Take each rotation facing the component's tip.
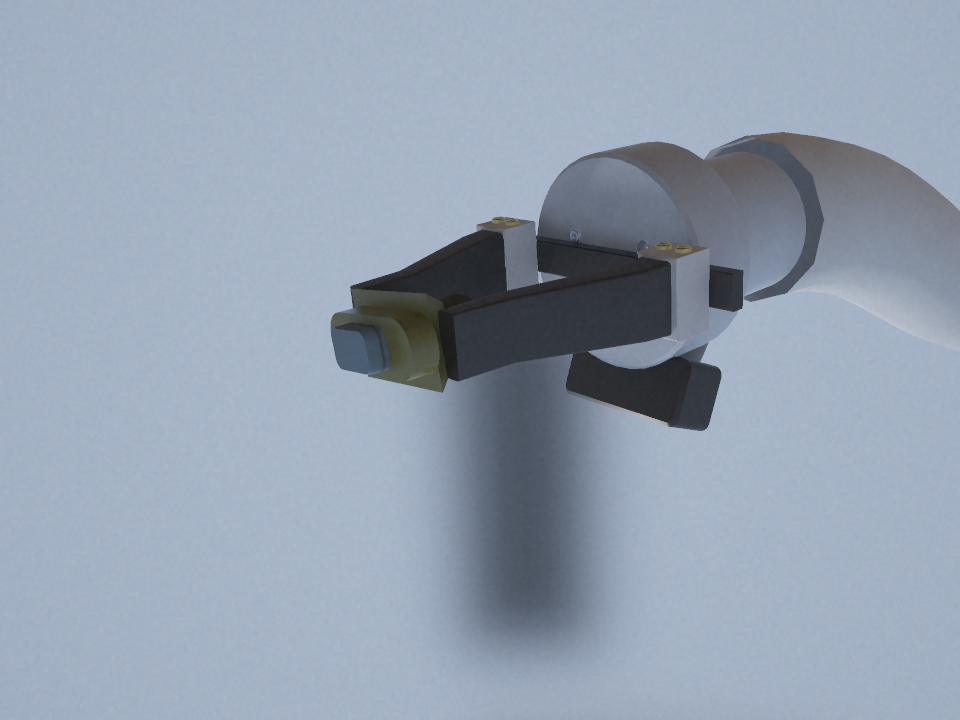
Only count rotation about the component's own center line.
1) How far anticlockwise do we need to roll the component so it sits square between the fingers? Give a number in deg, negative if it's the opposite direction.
-8

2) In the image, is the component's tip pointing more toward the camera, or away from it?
toward

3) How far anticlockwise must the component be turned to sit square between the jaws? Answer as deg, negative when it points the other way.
-8
